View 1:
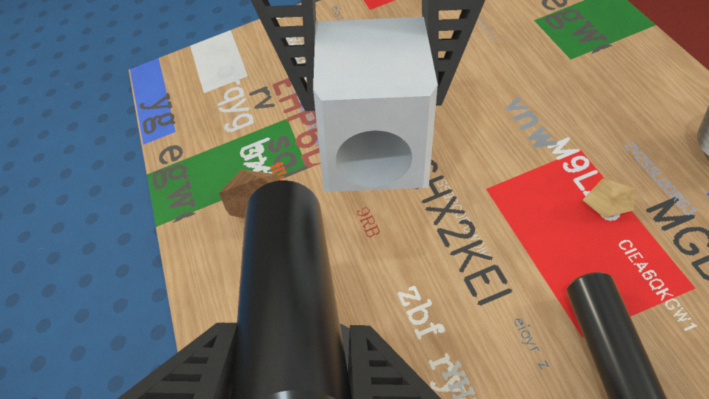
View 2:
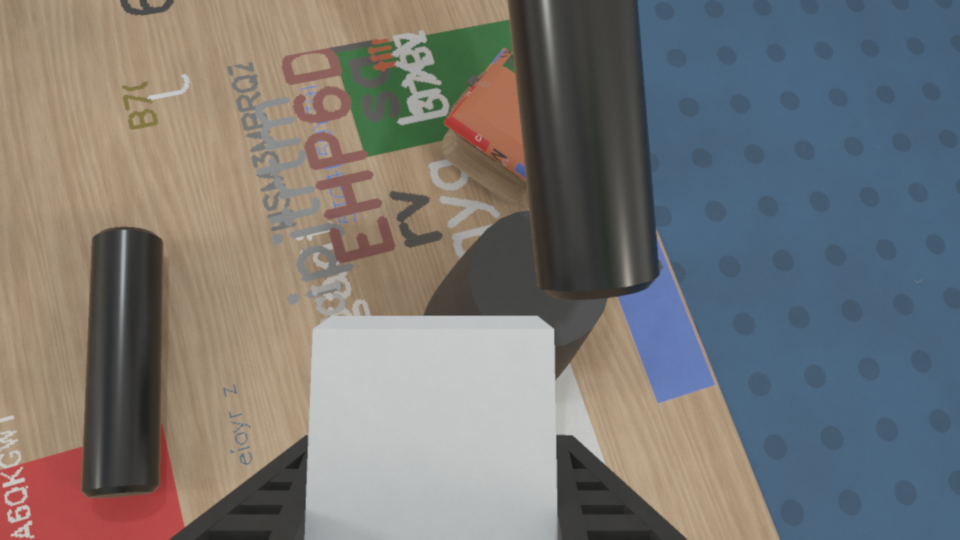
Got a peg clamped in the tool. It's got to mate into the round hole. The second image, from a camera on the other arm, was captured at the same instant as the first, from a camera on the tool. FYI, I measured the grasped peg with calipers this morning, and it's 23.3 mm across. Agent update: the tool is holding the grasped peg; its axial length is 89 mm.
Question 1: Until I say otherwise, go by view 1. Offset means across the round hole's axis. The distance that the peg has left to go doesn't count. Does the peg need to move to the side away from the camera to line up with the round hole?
No

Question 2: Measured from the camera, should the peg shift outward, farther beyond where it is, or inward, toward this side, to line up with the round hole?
Inward

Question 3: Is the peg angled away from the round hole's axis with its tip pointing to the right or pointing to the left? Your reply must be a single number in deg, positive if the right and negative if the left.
-5

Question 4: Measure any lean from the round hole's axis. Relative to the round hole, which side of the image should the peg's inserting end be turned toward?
Right

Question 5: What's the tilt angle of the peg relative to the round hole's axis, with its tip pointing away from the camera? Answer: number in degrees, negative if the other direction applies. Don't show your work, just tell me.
+20

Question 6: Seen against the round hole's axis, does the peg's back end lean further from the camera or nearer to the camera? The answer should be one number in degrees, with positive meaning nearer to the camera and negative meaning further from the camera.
+20
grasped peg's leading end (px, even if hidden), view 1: [283, 211]
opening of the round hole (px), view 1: [373, 159]
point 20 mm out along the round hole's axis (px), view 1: [377, 208]
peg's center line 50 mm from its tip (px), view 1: [287, 311]
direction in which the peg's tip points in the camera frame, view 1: [-0.13, -0.46, 0.88]
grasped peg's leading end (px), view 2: [598, 289]
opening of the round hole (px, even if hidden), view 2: [445, 333]
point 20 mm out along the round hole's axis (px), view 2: [446, 223]
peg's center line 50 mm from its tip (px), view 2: [573, 20]
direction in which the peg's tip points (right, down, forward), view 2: [0.11, 0.98, 0.15]
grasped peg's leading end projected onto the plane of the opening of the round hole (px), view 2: [600, 340]
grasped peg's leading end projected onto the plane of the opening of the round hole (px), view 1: [285, 188]

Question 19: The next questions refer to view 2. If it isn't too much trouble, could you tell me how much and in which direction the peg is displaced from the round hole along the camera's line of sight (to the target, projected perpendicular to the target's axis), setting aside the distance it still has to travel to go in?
12.6 mm away from the camera

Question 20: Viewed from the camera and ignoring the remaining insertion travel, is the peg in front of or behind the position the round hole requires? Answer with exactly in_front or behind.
behind
